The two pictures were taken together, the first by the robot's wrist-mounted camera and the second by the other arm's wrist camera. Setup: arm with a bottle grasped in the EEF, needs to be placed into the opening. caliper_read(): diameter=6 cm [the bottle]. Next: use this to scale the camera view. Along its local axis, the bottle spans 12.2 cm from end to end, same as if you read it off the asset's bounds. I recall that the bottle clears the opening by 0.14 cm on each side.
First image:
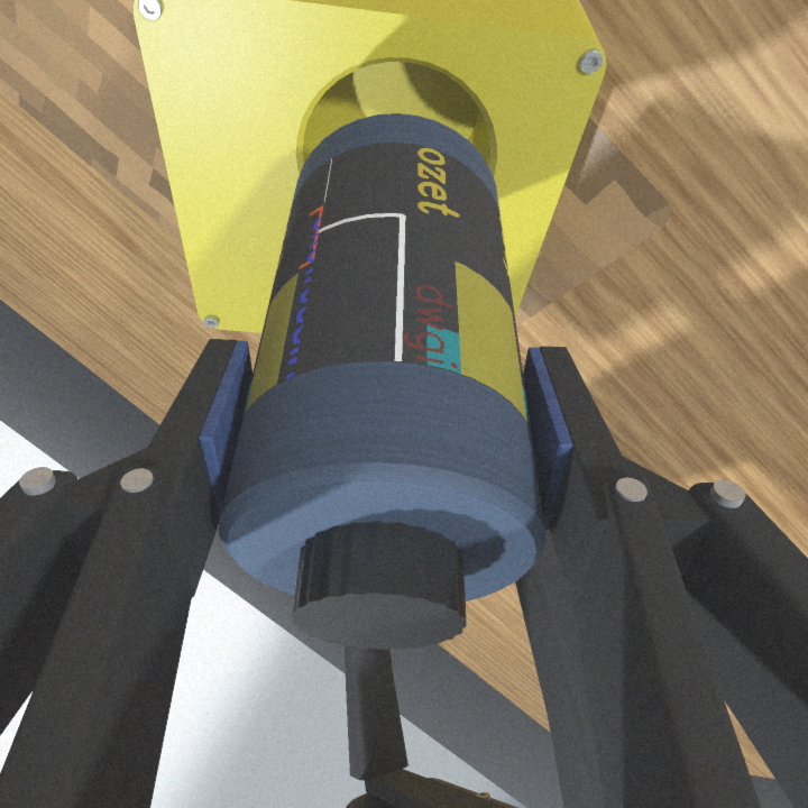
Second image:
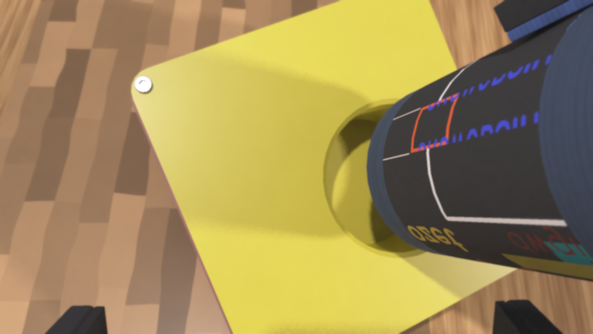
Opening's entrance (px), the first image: (396, 164)
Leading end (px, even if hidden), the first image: (396, 210)
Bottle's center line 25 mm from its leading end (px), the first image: (394, 263)
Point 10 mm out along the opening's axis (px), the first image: (396, 180)
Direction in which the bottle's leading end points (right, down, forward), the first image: [0.03, -0.79, 0.62]
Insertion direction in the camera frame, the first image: [0.01, -0.79, 0.62]
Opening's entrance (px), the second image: (399, 177)
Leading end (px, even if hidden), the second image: (442, 170)
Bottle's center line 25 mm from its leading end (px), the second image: (483, 164)
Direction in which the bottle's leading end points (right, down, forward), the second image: [-0.23, 0.08, 0.97]
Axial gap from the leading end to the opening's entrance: 30 mm
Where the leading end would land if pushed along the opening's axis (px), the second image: (405, 174)
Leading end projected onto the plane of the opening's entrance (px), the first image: (397, 155)
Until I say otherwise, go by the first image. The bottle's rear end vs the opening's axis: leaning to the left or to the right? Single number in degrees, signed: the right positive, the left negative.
-1
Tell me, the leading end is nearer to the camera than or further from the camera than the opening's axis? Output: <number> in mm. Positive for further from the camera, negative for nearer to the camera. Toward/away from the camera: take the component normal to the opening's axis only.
-3
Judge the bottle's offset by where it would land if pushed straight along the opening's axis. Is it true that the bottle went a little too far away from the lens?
No
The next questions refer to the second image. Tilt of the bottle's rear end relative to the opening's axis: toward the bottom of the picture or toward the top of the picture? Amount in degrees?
1° up
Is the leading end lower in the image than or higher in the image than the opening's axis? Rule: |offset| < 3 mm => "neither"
neither
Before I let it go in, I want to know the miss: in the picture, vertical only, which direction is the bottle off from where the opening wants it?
Up
